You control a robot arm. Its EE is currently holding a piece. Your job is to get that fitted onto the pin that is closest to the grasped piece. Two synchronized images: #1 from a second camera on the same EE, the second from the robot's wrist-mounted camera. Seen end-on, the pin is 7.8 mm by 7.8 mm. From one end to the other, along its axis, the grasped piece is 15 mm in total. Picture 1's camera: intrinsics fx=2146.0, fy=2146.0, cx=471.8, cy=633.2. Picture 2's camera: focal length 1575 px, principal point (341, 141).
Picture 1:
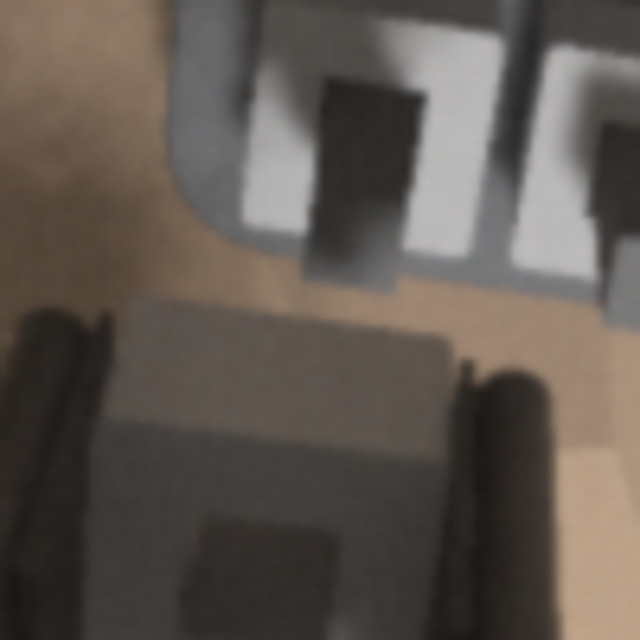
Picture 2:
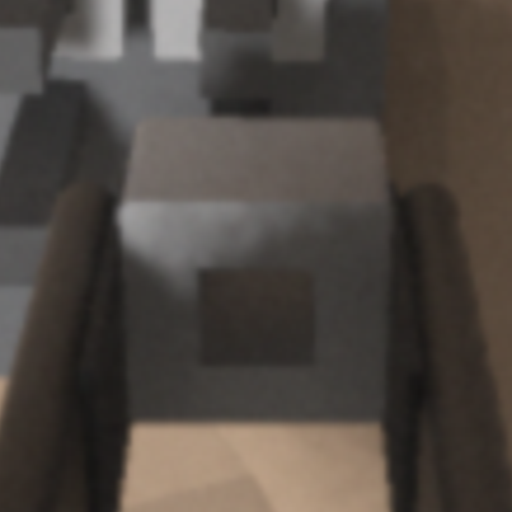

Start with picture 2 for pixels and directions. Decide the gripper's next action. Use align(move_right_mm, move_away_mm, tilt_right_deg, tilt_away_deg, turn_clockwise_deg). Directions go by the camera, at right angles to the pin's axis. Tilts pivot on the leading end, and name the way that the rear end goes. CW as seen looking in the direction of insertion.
align(-2.8, 0.5, 0, 2, 1)
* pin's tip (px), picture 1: (354, 243)
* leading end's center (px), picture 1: (279, 451)
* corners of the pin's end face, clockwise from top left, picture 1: (310, 189), (410, 204), (396, 295), (299, 280)
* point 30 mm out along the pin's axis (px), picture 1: (327, 426)
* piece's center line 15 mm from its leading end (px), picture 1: (258, 582)
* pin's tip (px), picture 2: (235, 65)
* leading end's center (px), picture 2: (259, 224)
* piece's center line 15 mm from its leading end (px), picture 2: (256, 316)
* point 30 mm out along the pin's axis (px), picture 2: (227, 208)
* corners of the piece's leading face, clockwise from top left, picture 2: (136, 116), (381, 117), (373, 324), (145, 324)
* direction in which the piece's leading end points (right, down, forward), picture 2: [-0.03, -0.43, 0.90]
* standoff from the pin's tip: 33.5 mm
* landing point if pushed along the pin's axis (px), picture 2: (262, 62)
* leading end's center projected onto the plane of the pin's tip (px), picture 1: (317, 242)
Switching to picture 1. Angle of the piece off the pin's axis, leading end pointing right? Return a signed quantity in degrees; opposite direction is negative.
-0.4
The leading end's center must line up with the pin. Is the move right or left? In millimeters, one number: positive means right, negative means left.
+2.8
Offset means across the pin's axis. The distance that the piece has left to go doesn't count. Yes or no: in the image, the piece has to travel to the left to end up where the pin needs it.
No
